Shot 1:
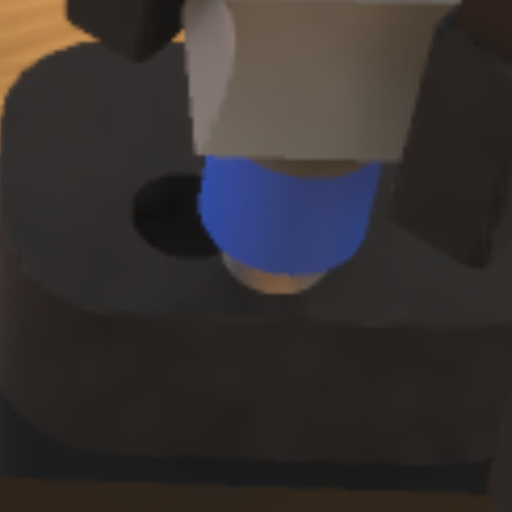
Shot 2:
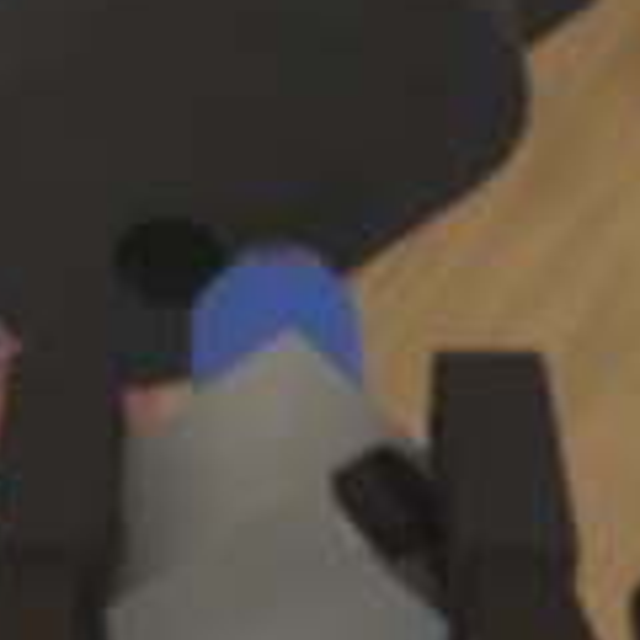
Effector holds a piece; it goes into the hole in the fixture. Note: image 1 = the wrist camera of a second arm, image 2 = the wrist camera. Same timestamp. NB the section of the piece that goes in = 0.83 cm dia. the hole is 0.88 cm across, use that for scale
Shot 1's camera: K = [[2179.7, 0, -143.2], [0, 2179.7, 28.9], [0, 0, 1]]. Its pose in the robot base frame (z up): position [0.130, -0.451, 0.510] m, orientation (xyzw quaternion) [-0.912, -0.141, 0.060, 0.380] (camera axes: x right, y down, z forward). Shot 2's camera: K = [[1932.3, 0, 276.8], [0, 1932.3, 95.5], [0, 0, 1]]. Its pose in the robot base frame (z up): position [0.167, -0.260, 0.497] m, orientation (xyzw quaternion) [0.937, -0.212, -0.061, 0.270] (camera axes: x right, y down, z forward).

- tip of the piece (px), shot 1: (273, 254)
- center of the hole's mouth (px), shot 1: (186, 215)
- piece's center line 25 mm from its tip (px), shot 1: (322, 20)
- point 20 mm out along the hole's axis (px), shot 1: (215, 35)
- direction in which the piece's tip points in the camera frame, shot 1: [0.00, 0.71, 0.70]
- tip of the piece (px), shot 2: (277, 284)
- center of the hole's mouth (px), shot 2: (170, 262)
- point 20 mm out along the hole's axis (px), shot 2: (156, 441)
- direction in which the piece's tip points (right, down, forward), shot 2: [0.00, -0.53, 0.85]
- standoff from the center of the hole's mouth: 0.23 cm
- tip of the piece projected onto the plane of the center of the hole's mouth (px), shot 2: (277, 266)
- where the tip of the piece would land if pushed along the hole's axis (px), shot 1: (269, 272)

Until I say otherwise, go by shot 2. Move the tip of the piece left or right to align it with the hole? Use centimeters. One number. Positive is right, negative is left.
-0.82

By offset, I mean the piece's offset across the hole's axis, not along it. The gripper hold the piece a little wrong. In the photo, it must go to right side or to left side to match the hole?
Left side

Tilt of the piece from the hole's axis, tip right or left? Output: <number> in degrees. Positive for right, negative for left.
0
